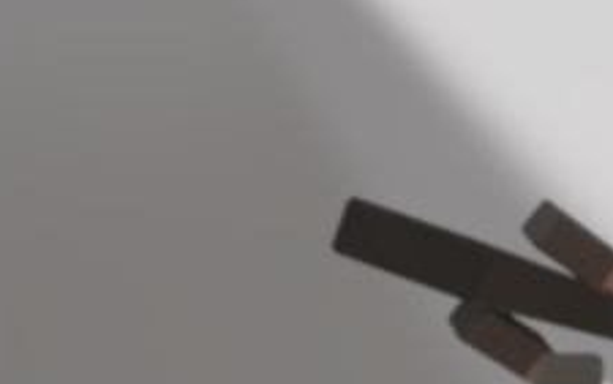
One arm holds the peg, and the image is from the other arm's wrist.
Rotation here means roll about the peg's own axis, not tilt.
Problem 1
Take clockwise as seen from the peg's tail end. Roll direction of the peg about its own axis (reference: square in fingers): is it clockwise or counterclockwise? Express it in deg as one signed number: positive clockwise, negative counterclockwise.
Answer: 21
